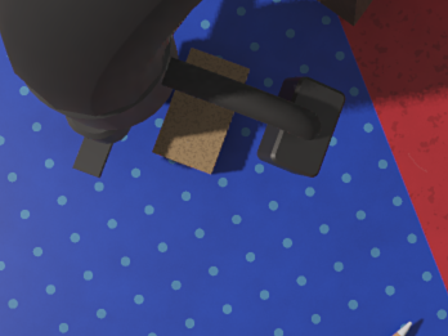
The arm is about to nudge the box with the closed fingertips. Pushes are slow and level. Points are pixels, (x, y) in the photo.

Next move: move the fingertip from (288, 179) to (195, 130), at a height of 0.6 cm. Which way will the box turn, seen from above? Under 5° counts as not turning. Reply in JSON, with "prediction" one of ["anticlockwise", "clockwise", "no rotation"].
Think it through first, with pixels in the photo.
In the photo, it goes mostly left.
The center of mass is at (201, 111).
The push's line passes below the center of mass.
Pushing left, below the center of mass, turns it clockwise.
Answer: {"prediction": "clockwise"}
